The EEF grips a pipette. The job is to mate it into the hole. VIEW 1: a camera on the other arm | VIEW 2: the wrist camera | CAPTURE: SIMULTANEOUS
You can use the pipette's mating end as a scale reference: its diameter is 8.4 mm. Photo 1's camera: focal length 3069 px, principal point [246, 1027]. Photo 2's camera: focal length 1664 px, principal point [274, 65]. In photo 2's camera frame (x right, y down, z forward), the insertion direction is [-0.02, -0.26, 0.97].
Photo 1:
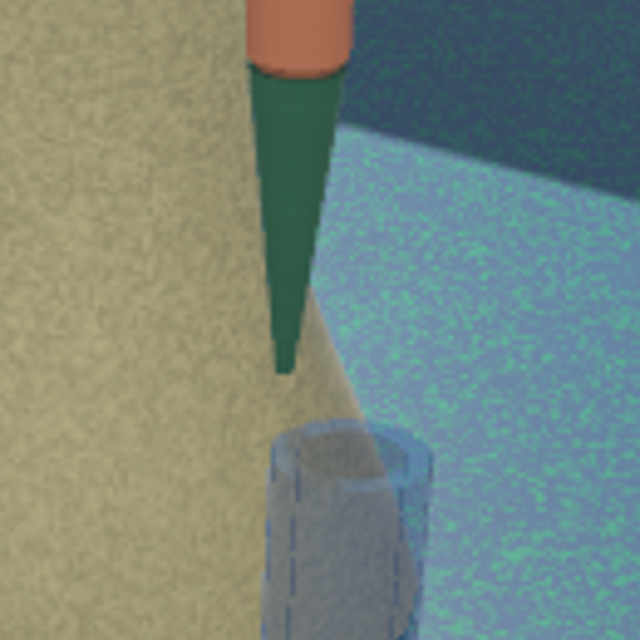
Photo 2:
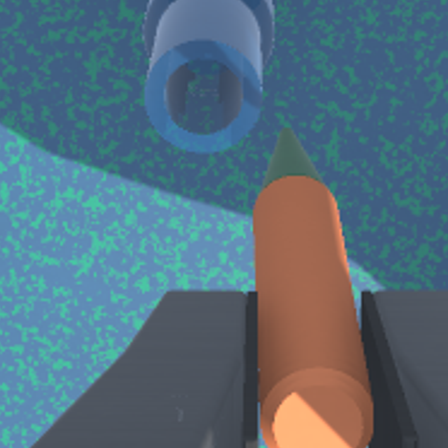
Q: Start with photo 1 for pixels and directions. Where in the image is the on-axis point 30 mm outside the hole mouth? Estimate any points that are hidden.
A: [373, 119]
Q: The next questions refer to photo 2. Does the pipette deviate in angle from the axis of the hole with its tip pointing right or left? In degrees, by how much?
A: 0 deg
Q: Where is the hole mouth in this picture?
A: [203, 96]
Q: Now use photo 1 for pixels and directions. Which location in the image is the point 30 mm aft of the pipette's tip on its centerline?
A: [298, 35]
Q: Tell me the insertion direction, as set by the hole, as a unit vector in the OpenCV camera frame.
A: [-0.04, 0.80, 0.60]
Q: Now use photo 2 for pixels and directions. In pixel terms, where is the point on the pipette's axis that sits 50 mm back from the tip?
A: [304, 297]
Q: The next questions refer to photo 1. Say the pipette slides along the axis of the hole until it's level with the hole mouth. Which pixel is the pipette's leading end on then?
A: [282, 408]
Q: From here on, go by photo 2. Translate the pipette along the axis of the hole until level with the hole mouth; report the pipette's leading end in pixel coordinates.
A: [286, 125]
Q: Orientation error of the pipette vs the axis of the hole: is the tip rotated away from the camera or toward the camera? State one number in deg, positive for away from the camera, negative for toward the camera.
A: 0
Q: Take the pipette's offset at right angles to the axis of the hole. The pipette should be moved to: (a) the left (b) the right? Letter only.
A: a
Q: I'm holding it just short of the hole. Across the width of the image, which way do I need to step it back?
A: To the left.
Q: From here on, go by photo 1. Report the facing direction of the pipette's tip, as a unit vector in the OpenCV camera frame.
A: [-0.03, 0.80, 0.59]
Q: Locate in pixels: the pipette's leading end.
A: [284, 371]
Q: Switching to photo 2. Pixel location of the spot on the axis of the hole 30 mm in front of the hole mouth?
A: [196, 176]
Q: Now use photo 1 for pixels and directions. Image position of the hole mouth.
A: [351, 454]
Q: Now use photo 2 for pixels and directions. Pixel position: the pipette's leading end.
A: [286, 134]
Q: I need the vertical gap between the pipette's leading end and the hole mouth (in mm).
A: 3.6 mm
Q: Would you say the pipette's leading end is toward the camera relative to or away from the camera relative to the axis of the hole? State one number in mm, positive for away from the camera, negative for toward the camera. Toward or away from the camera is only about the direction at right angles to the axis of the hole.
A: +3.6
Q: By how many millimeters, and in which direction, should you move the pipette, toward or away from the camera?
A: 3.6 mm toward the camera
